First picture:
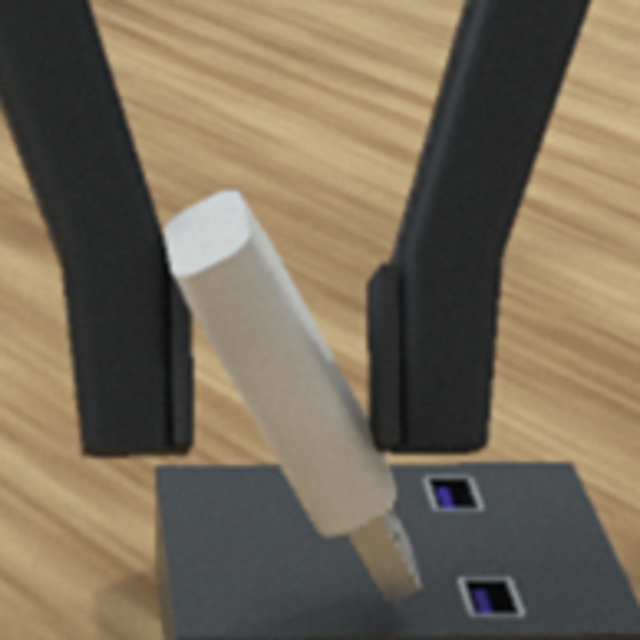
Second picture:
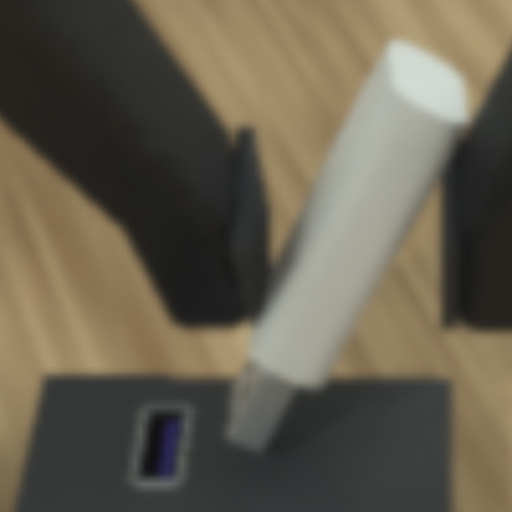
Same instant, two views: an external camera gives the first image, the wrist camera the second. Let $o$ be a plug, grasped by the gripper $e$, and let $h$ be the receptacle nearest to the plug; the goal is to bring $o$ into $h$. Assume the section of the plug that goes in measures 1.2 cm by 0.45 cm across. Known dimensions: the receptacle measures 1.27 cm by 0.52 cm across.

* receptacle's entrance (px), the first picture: (490, 597)
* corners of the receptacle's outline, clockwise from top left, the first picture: (462, 579), (506, 578), (520, 615), (475, 616)
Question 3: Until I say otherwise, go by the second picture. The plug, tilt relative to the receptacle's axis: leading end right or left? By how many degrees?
left, 29.8°
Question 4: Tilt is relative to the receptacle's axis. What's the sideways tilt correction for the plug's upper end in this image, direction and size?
Left, 29.8°
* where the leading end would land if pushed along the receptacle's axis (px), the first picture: (397, 601)
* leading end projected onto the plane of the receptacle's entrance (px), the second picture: (248, 439)
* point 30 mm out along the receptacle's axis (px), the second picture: (125, 254)
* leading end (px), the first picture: (398, 572)
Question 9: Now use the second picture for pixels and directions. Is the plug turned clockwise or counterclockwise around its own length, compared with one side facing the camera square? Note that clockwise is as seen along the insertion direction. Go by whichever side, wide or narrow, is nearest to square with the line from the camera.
counterclockwise
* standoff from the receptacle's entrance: 3 mm
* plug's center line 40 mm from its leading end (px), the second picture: (393, 146)
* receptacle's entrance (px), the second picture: (161, 445)
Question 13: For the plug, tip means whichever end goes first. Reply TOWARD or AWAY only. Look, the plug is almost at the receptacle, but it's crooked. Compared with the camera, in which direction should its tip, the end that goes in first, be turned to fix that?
AWAY
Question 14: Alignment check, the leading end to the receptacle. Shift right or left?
left
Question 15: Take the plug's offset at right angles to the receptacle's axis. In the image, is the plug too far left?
No
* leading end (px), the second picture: (246, 419)
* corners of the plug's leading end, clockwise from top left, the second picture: (232, 386), (264, 400), (260, 454), (226, 440)
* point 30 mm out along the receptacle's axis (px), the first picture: (500, 342)
